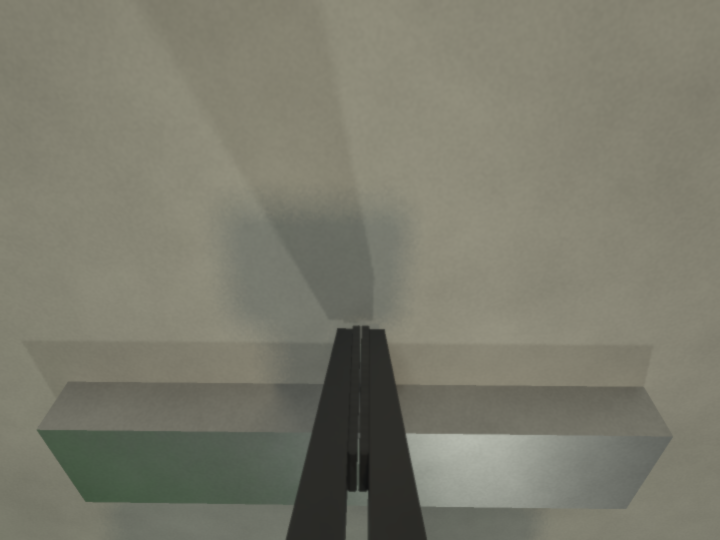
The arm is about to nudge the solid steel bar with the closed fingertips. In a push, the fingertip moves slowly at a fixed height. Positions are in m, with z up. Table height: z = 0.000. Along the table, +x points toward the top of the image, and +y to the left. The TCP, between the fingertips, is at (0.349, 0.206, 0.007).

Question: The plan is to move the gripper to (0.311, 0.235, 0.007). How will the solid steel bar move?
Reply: It slides, and turns counterclockwise by about 15° (seen from above).

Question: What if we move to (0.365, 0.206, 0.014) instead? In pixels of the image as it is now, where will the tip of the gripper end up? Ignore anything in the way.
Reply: (360, 314)

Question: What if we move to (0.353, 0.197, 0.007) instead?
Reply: (403, 334)

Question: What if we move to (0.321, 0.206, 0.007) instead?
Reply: (360, 420)

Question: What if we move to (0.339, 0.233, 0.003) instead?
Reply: (252, 361)
